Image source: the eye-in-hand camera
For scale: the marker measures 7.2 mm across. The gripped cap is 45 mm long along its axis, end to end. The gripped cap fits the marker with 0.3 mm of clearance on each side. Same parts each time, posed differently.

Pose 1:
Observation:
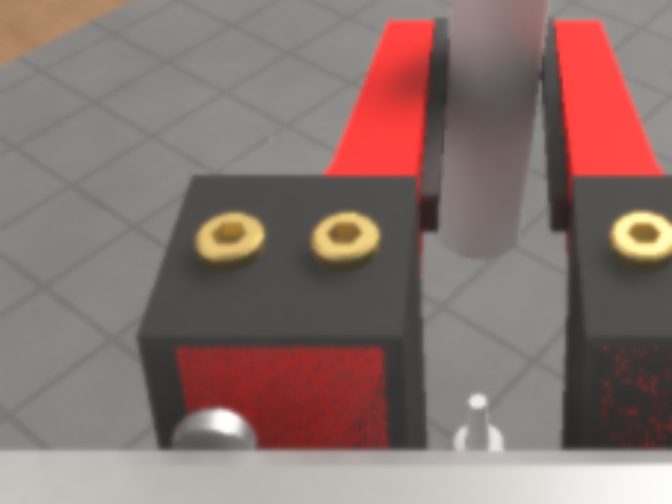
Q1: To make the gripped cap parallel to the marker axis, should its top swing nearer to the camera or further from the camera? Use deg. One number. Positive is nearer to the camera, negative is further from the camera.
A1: 2.6

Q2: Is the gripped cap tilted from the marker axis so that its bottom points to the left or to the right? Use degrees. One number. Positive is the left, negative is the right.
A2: 5.2

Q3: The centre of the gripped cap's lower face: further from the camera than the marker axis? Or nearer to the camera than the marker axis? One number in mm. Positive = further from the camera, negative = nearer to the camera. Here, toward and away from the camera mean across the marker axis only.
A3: 1.8

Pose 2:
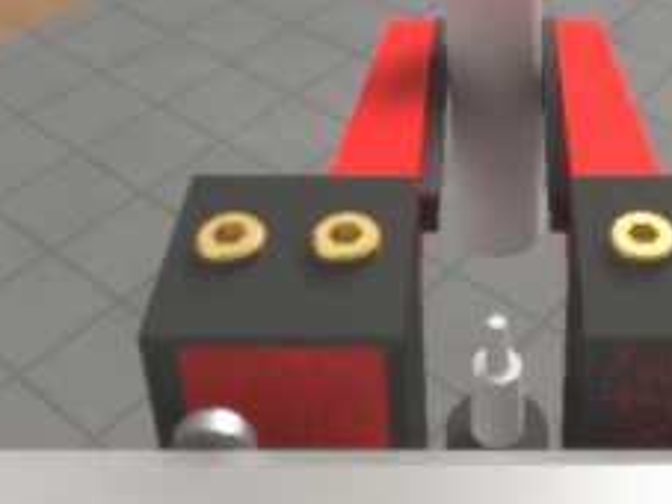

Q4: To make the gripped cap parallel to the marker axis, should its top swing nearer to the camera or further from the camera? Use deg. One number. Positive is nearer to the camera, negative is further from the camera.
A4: 0.7

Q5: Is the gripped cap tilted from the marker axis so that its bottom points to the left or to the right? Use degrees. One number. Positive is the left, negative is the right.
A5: -1.6

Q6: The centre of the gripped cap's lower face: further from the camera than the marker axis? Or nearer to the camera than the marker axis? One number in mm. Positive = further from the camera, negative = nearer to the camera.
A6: -2.0

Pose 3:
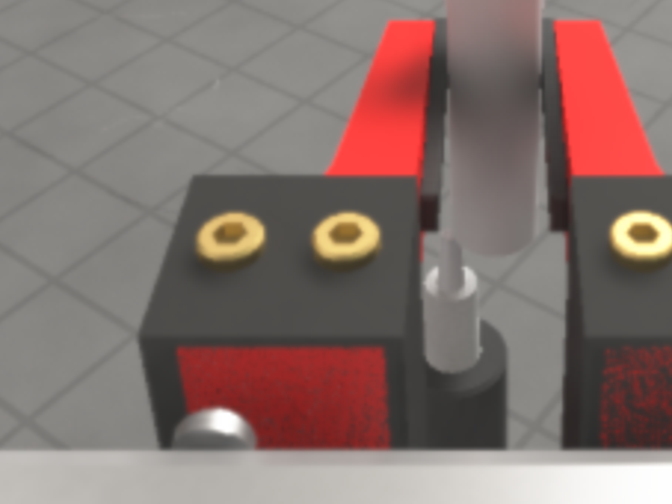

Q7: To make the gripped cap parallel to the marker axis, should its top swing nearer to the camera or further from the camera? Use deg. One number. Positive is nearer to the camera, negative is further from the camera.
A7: -0.1

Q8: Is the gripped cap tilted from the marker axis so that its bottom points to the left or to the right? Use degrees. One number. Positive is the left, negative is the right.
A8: 0.0

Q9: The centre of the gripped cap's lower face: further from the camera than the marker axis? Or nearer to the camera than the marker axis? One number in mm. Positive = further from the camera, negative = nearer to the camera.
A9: 0.6

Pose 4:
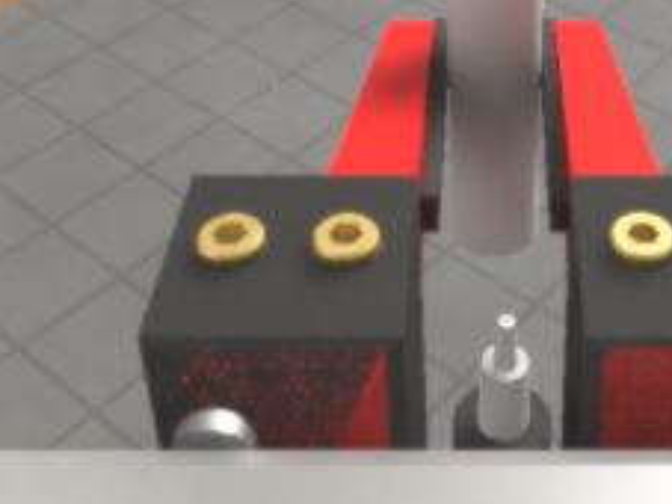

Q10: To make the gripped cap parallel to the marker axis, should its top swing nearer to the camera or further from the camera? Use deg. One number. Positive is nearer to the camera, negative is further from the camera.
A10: 1.7

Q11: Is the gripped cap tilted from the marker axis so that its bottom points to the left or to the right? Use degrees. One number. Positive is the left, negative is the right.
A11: -1.5

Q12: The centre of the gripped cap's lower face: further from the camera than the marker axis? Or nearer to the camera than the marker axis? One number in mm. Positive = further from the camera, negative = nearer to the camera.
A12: -5.1

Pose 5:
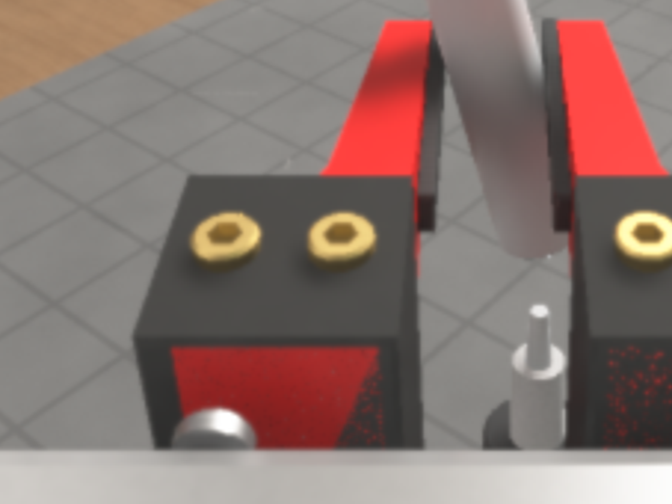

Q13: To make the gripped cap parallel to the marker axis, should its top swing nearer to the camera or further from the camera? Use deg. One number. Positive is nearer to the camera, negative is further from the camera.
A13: 0.6

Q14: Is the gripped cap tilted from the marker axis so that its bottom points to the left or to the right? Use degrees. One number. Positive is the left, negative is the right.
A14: -14.1

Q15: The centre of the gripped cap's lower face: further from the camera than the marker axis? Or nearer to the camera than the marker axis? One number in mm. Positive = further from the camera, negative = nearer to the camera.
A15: 0.3

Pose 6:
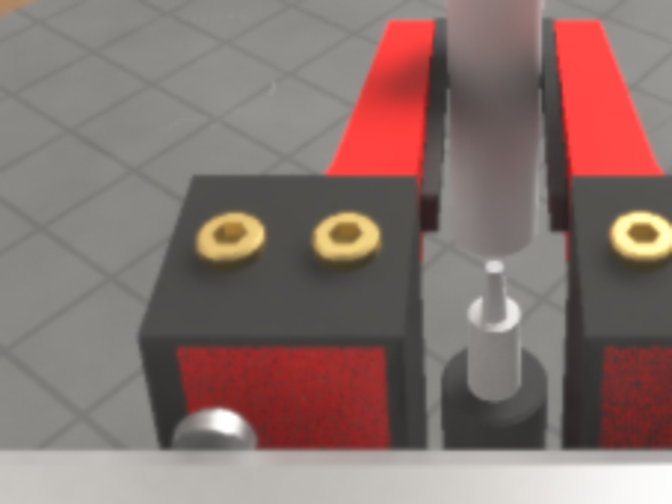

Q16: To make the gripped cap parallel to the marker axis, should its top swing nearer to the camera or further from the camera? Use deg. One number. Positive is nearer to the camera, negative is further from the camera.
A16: 0.0

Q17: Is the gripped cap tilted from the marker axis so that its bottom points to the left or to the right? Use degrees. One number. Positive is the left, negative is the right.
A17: 0.0

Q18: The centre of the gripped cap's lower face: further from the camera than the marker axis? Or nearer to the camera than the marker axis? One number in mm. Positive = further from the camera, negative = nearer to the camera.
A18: 0.0

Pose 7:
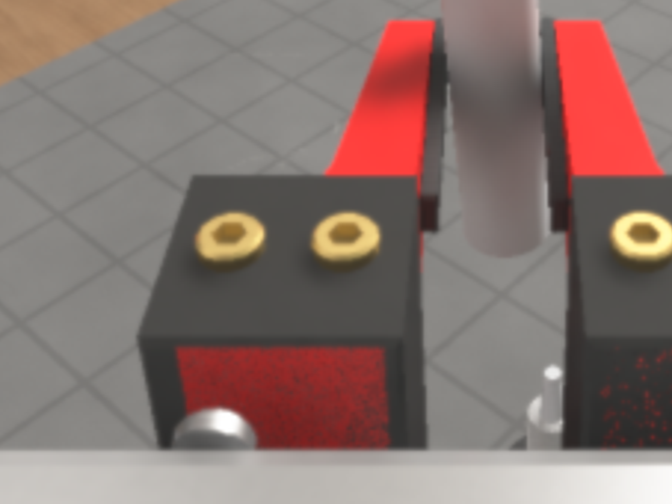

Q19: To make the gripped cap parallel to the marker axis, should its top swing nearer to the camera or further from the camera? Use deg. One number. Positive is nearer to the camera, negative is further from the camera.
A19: 1.0

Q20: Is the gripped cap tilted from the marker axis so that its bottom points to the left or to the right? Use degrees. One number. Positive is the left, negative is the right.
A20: -3.7

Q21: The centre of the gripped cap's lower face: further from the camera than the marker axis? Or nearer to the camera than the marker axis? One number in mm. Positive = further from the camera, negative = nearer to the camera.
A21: -4.8
